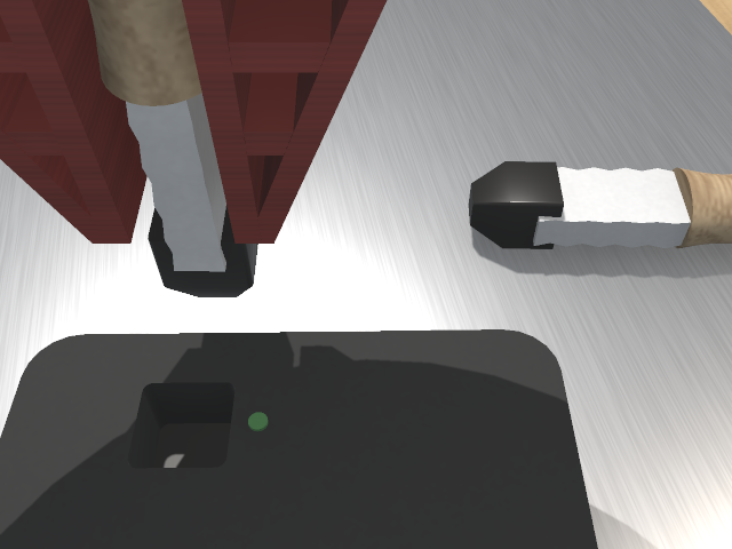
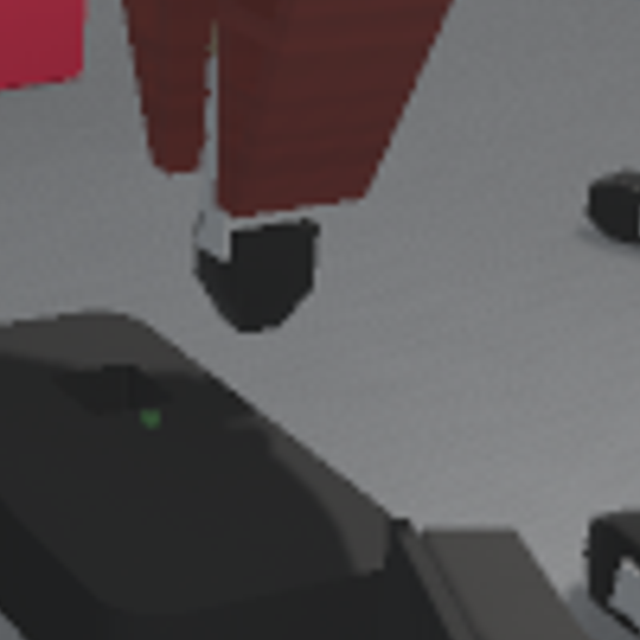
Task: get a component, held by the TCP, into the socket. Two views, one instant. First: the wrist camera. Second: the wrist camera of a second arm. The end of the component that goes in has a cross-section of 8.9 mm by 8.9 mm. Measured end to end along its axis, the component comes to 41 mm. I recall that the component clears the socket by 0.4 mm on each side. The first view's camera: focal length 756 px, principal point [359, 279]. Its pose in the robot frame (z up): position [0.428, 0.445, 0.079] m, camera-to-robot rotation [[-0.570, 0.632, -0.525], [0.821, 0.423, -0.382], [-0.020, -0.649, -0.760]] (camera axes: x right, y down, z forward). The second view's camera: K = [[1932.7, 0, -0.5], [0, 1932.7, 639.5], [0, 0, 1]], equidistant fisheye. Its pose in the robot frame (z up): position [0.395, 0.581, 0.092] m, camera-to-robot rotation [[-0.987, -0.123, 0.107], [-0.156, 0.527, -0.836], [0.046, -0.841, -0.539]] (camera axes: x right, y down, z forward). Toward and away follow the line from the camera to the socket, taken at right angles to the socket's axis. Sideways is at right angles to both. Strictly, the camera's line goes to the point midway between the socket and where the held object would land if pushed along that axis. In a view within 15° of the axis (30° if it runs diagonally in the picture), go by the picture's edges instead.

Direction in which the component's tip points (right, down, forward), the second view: [-0.01, 0.82, 0.57]

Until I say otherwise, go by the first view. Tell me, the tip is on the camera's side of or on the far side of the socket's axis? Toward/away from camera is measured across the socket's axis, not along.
Far side

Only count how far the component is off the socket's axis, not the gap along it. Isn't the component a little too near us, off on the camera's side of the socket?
No
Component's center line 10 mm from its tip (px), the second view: [257, 230]
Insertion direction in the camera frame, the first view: [0.02, 0.65, 0.76]
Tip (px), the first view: [219, 281]
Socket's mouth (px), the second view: [112, 388]
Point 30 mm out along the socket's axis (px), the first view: [100, 212]

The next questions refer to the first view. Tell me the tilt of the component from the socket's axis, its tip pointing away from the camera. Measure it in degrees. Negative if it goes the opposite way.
+3

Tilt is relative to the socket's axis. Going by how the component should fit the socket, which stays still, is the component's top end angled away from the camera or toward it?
The top end is angled 3 degrees toward the camera.
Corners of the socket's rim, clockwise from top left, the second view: [45, 375], [131, 362], [179, 401], [92, 415]
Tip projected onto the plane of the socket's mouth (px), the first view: [229, 319]
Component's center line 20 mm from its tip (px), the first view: [186, 138]
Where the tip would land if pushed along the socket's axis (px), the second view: [242, 382]

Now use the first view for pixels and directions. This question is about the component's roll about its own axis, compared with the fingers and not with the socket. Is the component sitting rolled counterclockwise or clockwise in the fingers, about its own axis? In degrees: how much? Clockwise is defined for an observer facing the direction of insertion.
0 degrees
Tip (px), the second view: [249, 322]
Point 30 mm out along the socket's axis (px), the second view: [135, 98]
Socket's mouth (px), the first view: [183, 423]
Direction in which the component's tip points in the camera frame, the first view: [0.00, 0.62, 0.79]
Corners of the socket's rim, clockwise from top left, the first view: [144, 383], [236, 382], [225, 467], [125, 468]

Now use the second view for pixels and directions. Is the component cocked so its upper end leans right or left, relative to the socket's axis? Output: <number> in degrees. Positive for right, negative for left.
-2

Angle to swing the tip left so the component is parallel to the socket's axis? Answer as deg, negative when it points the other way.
+2
